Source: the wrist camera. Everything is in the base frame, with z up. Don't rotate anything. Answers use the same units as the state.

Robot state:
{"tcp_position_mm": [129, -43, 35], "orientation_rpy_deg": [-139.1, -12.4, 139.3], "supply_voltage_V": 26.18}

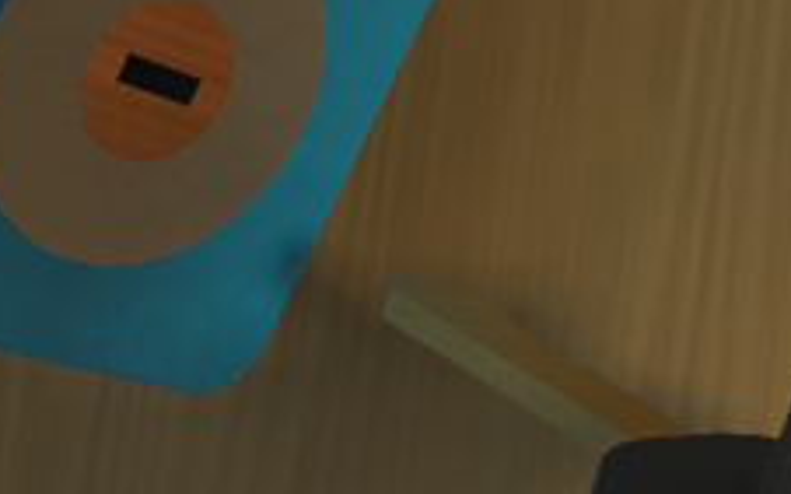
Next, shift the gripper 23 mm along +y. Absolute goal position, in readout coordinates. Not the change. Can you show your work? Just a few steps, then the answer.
Now at [129, -43, 35]
Move by [0, 23, 0]
x: 129 + 0 = 129
y: -43 + 23 = -20
z: 35 + 0 = 35
So: [129, -20, 35]

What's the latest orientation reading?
[-139.1, -12.4, 139.3]
